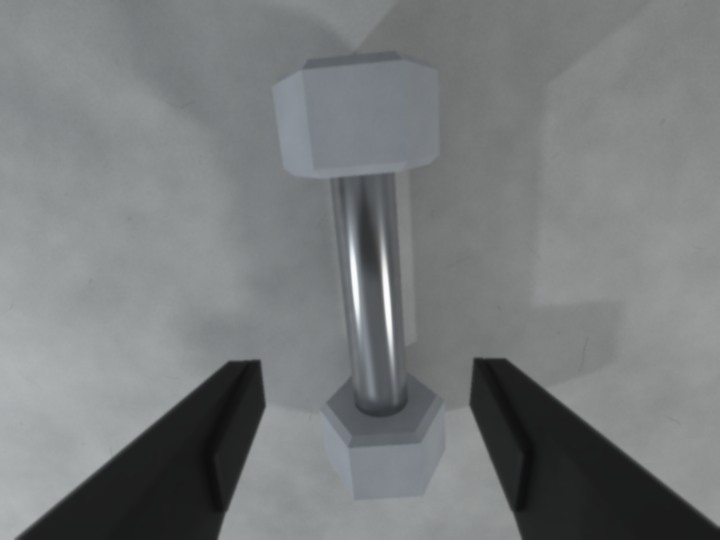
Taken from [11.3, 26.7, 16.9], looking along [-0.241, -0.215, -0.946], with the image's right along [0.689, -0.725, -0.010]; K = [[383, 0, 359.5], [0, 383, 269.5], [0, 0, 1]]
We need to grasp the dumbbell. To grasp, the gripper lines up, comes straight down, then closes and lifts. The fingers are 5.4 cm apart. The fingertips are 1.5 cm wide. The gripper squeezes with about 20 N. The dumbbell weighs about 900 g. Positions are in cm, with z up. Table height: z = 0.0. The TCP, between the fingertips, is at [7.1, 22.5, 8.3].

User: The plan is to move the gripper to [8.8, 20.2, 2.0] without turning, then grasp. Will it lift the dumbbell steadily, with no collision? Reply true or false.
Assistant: false

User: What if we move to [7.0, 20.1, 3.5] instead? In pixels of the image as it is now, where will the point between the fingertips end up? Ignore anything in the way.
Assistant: [410, 346]

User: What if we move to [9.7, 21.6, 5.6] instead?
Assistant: [447, 296]

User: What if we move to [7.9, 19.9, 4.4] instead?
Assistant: [433, 345]

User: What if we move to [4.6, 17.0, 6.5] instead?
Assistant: [431, 486]

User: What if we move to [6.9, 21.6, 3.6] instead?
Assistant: [379, 325]

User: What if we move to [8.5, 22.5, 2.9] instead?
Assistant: [391, 275]

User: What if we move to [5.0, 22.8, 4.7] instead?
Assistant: [320, 352]

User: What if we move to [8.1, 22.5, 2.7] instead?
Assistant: [384, 280]
